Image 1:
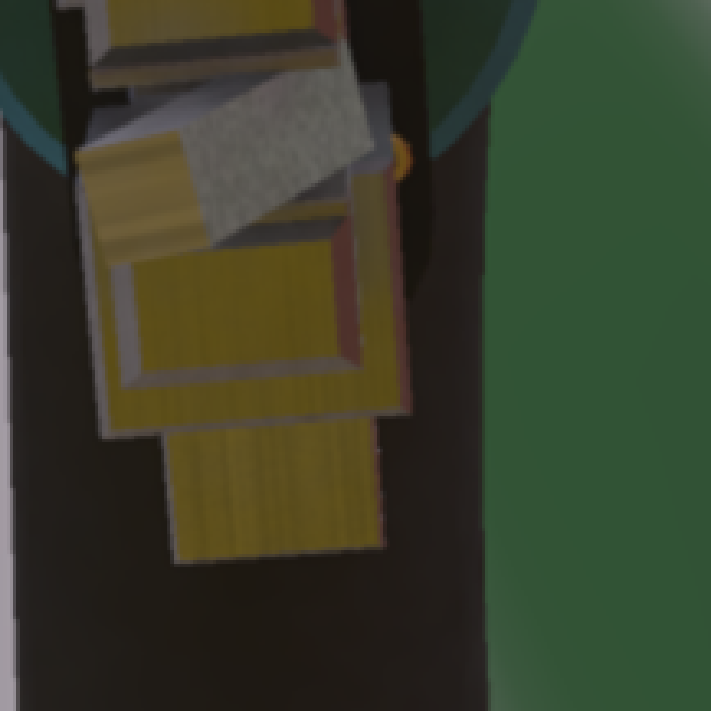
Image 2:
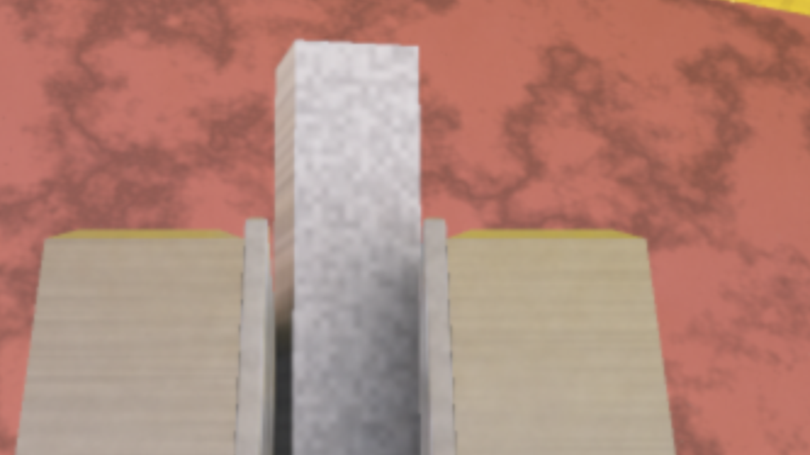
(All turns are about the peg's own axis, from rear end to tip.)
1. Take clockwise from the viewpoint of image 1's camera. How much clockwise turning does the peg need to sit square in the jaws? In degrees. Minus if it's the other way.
11
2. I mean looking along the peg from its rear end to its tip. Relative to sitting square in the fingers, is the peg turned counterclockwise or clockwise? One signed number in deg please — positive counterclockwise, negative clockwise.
-11
